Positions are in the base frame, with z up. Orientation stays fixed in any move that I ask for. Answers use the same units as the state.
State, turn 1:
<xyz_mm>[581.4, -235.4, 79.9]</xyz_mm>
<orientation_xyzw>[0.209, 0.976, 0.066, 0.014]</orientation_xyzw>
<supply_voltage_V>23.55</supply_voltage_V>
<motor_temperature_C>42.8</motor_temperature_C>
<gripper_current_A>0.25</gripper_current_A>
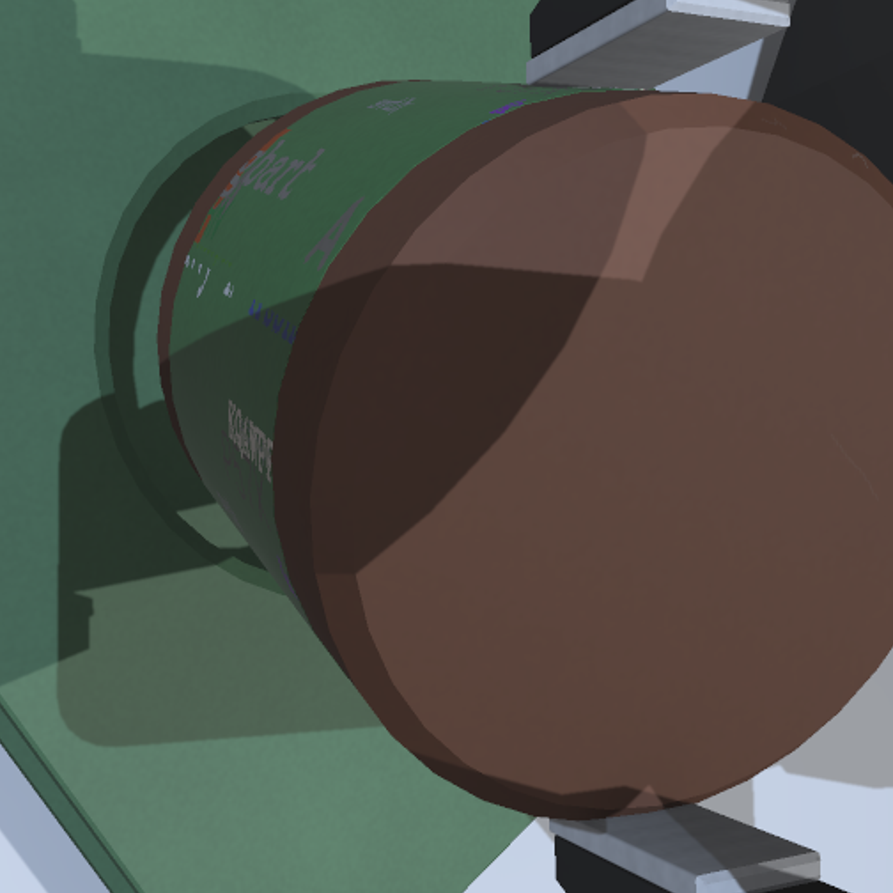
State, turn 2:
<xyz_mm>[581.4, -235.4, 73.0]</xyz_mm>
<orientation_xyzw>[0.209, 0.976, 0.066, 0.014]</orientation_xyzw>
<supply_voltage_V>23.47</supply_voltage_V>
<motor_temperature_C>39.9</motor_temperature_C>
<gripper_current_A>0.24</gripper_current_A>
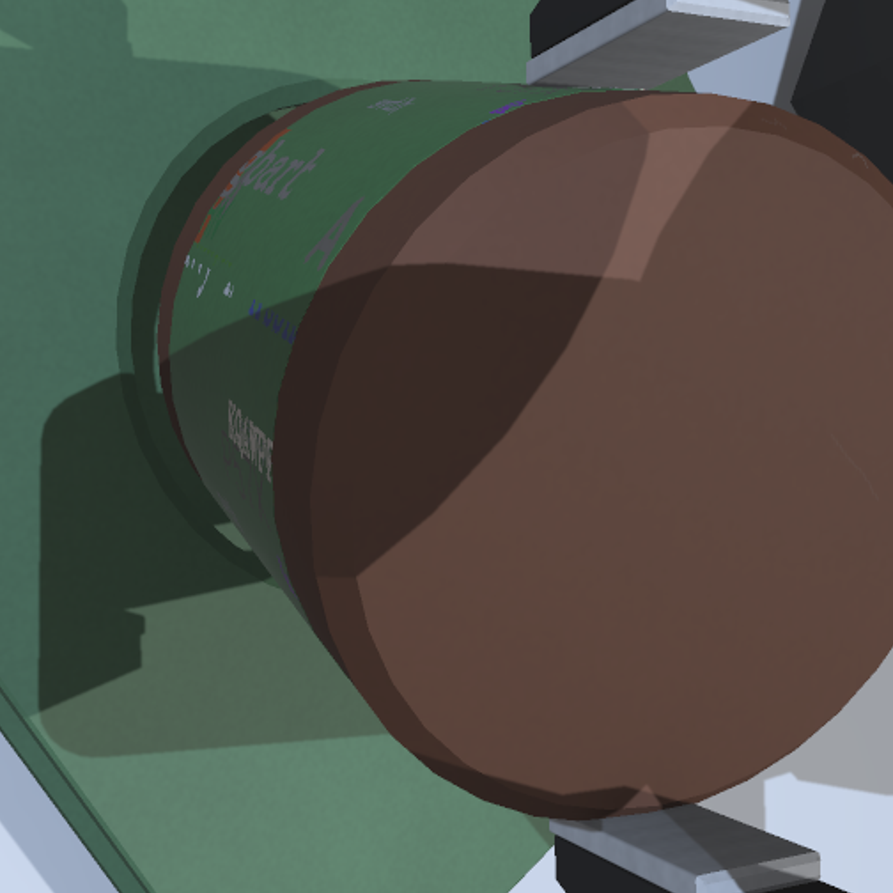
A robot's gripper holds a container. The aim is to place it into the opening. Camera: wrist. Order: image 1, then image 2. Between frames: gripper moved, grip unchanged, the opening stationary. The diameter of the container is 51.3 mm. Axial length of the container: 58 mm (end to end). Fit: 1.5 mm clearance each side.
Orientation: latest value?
[0.209, 0.976, 0.066, 0.014]
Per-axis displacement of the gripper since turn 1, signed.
[0.0, 0.0, -6.9]
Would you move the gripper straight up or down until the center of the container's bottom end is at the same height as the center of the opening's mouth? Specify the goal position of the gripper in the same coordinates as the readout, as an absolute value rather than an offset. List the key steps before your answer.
Now at [581.4, -235.4, 73.0]
Move by [0.0, 0.0, -9.7]
x: 581.4 + 0.0 = 581.4
y: -235.4 + 0.0 = -235.4
z: 73.0 - 9.7 = 63.3
Answer: [581.4, -235.4, 63.3]
